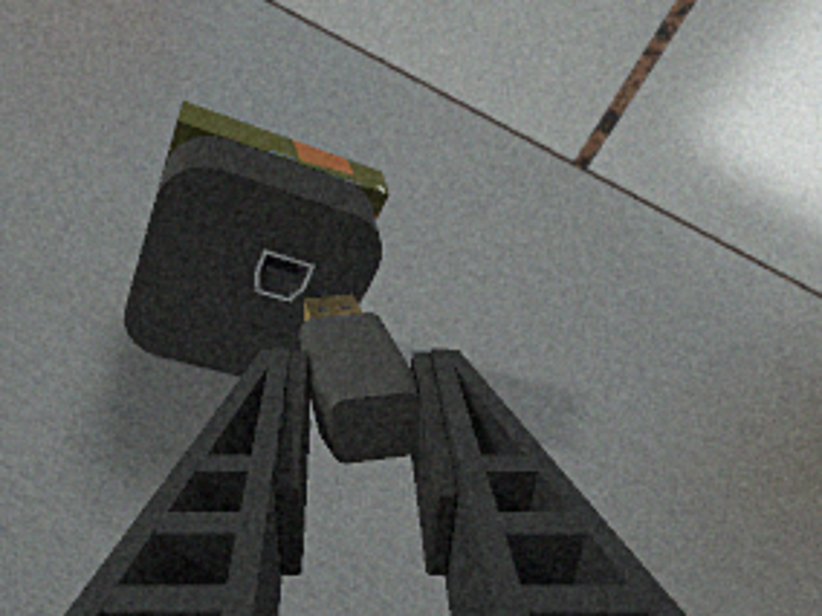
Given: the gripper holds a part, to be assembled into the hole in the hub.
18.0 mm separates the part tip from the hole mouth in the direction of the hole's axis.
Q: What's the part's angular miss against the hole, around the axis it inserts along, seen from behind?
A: 23 degrees counterclockwise
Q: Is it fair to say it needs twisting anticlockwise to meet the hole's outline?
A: No
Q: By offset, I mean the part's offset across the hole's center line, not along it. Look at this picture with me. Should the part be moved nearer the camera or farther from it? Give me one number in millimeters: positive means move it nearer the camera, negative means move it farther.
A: -3 mm
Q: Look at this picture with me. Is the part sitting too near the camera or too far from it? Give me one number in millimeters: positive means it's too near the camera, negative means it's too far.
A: +3 mm
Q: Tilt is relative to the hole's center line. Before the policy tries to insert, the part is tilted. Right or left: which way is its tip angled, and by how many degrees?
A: Left, 5 degrees
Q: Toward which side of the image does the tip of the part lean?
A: Left
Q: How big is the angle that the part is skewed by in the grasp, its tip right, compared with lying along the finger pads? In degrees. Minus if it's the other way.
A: -10
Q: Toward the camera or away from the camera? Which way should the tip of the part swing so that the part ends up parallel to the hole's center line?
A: Toward
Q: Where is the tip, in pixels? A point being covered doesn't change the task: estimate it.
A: (329, 316)
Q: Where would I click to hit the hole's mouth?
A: (281, 277)
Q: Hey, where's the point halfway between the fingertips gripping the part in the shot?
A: (359, 388)
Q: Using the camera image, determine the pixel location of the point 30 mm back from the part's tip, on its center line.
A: (365, 403)
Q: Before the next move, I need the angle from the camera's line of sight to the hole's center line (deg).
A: 33°
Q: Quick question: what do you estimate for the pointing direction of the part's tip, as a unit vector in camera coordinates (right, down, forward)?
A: [-0.17, -0.37, 0.91]
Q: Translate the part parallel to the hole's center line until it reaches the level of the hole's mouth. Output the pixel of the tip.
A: (322, 259)
